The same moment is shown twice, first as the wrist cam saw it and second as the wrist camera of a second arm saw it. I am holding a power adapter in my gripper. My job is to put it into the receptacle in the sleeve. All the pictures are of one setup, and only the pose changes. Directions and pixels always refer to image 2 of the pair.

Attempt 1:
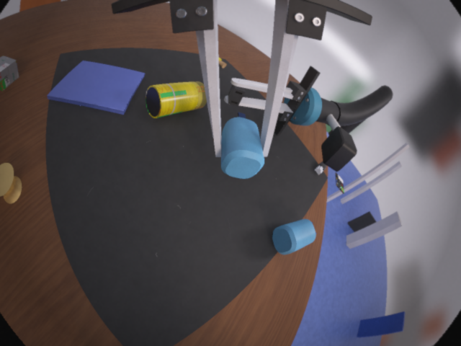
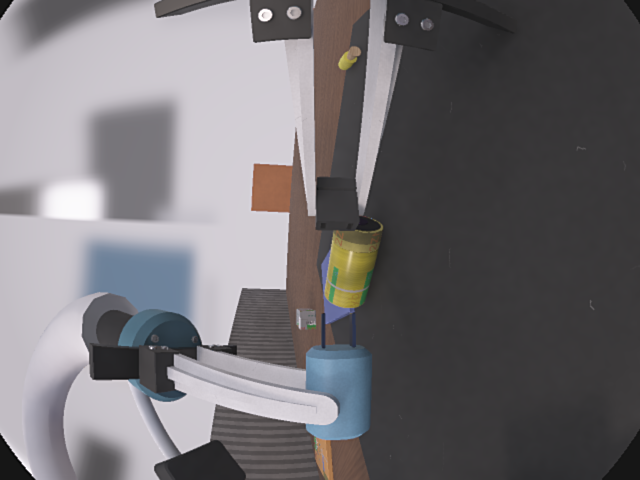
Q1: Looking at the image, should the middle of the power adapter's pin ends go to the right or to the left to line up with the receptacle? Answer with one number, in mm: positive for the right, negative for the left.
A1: 0.0
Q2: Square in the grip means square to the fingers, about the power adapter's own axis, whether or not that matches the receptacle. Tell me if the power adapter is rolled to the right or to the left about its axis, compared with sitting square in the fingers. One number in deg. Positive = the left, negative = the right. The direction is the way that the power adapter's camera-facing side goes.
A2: -21.1
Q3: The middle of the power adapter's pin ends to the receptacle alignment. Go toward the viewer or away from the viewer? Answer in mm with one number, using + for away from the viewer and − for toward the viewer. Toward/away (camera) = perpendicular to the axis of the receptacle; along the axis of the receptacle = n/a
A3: -0.1
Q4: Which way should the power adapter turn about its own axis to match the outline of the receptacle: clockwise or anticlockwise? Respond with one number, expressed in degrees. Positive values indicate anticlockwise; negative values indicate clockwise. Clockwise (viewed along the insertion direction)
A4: 0.0
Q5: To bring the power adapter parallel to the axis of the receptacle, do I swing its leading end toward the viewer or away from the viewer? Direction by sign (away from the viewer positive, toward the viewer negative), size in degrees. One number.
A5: -0.2
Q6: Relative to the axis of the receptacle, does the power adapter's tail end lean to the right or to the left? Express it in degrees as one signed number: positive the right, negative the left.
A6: 0.0
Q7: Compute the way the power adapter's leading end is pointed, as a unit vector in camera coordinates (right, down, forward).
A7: [0.00, -0.93, 0.38]

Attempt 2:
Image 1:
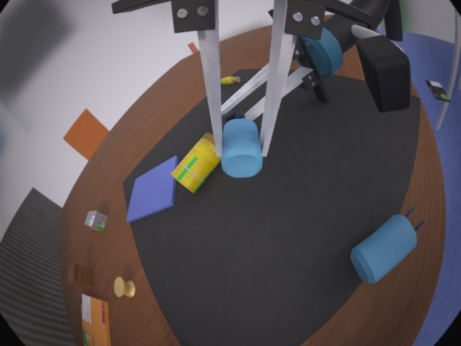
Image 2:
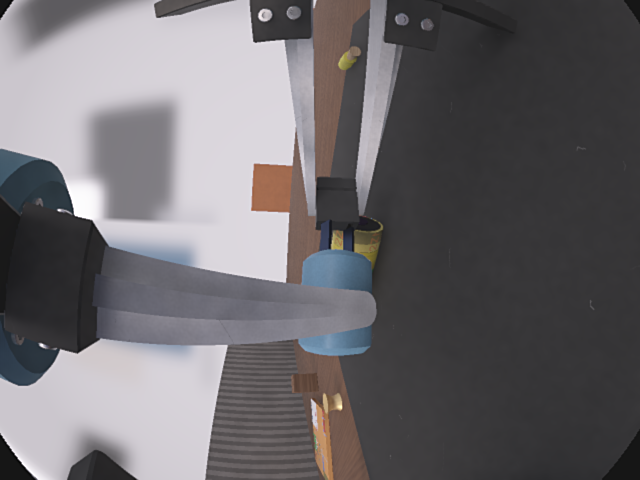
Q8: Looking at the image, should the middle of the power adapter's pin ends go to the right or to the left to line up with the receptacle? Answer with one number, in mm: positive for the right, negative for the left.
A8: -0.6
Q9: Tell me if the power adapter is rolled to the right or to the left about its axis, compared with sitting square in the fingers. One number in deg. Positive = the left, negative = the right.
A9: 4.8
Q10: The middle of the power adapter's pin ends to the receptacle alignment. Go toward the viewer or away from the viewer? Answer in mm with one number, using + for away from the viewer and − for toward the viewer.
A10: 4.6
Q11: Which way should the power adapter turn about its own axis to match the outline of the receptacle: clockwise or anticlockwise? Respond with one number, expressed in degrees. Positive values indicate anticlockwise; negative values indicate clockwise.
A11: 30.5
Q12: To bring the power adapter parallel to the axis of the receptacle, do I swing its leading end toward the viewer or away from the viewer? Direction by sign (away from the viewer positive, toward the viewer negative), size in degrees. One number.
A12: -1.0
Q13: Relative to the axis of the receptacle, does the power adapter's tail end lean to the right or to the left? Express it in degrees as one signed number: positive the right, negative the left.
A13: -2.2
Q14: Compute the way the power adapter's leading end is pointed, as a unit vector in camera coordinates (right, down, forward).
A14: [0.04, -0.92, 0.38]
